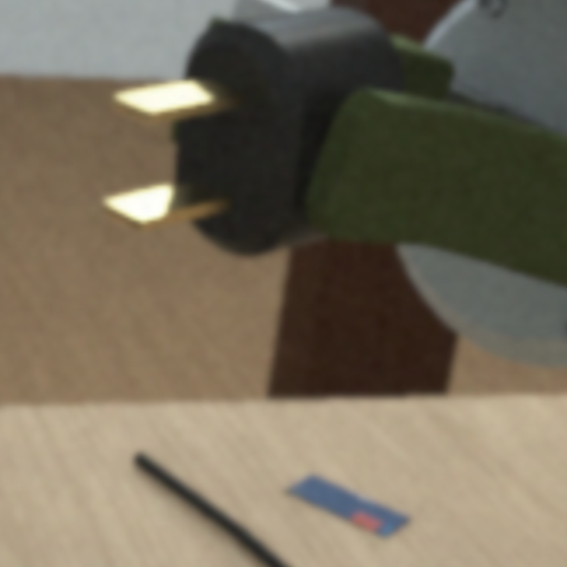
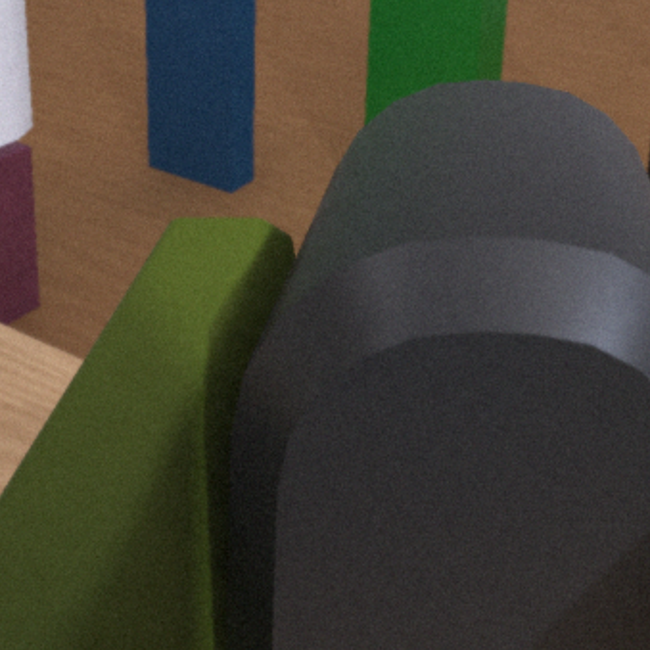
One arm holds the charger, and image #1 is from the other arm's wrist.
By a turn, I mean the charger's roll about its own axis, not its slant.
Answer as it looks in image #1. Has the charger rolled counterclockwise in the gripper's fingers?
yes
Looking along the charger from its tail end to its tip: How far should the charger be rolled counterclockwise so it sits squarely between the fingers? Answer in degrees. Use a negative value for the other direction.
+5.3
